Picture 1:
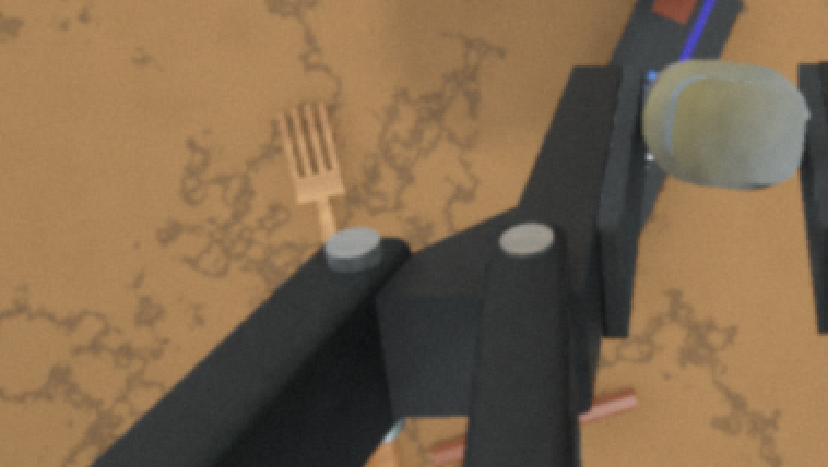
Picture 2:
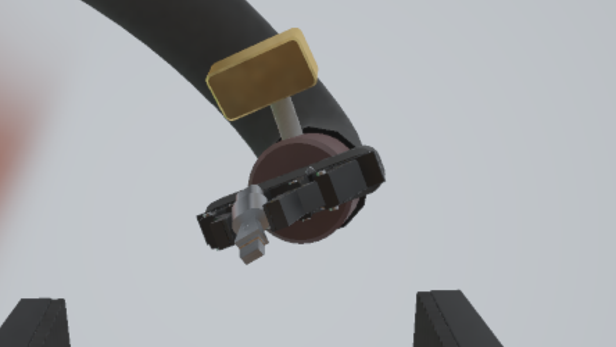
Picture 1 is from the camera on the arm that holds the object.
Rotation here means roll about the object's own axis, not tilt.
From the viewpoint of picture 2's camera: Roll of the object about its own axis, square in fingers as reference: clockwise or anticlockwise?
anticlockwise
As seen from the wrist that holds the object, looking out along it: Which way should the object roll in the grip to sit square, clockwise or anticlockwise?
anticlockwise
